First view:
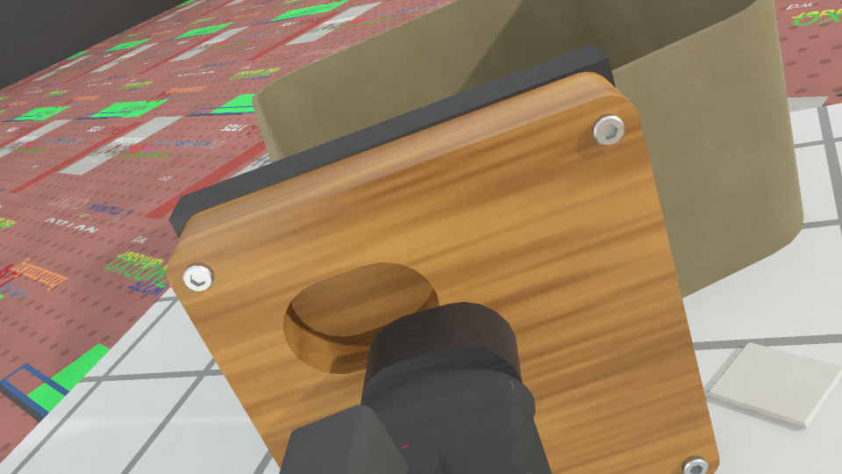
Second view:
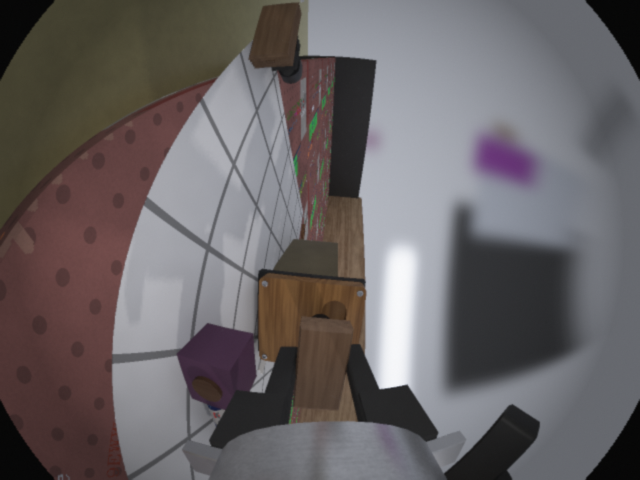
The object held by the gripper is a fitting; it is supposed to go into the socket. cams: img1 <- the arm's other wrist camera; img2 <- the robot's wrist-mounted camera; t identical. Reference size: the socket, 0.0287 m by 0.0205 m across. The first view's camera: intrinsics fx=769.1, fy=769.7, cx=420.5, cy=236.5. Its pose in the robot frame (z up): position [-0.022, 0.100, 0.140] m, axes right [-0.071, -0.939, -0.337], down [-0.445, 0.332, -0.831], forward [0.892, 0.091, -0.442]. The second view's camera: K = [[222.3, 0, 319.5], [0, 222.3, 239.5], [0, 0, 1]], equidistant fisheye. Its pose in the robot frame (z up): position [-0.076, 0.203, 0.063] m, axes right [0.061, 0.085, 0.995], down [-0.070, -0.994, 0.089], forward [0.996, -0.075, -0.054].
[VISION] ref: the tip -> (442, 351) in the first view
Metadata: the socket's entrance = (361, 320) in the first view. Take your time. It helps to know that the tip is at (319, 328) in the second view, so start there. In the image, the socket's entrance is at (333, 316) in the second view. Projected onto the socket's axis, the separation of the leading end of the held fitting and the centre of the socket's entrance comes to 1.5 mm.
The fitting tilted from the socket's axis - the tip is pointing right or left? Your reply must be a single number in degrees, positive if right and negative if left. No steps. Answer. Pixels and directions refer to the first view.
6
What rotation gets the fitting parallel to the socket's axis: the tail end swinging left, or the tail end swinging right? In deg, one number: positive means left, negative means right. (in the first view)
-6
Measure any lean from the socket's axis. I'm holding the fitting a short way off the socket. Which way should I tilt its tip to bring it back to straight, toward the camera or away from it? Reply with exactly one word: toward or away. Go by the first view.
toward
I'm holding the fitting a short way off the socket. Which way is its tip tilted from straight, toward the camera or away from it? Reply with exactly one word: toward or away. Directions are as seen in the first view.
away
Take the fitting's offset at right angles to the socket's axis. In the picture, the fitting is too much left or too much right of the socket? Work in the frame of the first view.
Too much right
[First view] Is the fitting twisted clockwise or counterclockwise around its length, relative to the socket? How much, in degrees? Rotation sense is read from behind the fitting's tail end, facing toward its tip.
1° clockwise
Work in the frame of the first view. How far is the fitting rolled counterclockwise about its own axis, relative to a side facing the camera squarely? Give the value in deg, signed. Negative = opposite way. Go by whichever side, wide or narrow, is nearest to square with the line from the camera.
19
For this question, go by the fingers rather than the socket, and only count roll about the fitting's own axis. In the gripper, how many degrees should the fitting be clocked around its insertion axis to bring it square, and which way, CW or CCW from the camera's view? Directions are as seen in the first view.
8° CCW
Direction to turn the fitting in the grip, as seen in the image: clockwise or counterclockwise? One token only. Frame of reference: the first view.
counterclockwise
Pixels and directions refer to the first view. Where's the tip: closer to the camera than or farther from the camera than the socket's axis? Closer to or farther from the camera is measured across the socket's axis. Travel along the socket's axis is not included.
Farther
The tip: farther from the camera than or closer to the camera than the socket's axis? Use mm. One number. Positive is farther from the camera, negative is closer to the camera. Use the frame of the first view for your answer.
7.2
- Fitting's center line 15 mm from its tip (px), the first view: (441, 401)
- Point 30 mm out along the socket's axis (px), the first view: (362, 432)
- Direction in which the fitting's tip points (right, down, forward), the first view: [0.04, -0.42, 0.91]
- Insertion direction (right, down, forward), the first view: [-0.07, -0.45, 0.89]
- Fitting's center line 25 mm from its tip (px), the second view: (319, 340)
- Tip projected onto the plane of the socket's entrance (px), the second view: (319, 327)
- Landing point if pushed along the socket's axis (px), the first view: (441, 346)
